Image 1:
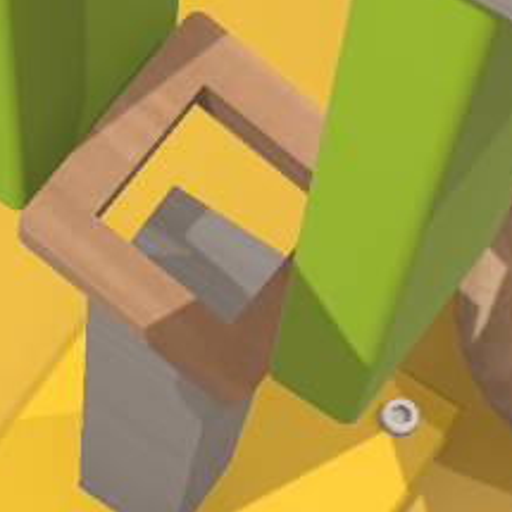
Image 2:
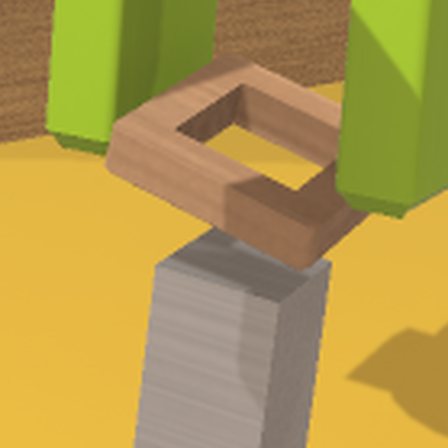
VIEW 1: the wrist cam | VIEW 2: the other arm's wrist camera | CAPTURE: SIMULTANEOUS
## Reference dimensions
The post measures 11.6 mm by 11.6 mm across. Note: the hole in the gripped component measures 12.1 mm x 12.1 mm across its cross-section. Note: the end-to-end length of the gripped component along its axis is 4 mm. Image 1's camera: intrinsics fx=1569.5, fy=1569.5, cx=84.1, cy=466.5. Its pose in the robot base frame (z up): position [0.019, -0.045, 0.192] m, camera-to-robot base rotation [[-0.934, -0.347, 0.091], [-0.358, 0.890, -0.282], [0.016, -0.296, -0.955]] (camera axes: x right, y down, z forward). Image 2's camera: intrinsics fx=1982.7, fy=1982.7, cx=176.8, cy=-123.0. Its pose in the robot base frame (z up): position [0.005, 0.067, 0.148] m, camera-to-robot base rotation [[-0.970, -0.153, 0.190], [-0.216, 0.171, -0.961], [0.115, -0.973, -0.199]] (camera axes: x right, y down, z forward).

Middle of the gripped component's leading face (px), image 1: (208, 219)
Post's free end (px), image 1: (194, 280)
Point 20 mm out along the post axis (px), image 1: (220, 152)
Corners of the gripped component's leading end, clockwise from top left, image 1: (187, 27), (401, 203), (230, 414), (11, 236)
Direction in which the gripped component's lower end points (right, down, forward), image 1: [-0.07, 0.09, 0.99]
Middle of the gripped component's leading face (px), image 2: (257, 176)
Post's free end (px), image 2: (245, 262)
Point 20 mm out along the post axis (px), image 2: (273, 42)
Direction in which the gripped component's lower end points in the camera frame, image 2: [-0.20, 0.90, 0.39]
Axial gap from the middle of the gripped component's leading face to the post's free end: 7 mm
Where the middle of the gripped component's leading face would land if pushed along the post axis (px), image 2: (247, 256)
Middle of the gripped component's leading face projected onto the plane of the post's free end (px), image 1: (199, 262)

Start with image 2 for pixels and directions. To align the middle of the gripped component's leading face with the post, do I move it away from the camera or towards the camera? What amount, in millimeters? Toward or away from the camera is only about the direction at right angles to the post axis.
2 mm towards

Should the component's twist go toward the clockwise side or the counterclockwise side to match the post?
counterclockwise

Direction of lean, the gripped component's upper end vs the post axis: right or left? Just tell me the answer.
Right

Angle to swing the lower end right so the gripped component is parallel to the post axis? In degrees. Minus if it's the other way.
6

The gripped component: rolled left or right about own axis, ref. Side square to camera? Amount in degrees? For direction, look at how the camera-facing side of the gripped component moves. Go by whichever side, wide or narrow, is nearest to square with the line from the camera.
22 degrees left

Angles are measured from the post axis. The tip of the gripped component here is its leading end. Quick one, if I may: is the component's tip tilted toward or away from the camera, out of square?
Away

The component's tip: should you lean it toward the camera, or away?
toward

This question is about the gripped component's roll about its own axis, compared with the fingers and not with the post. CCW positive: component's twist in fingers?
-3°

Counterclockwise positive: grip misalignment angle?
-3°
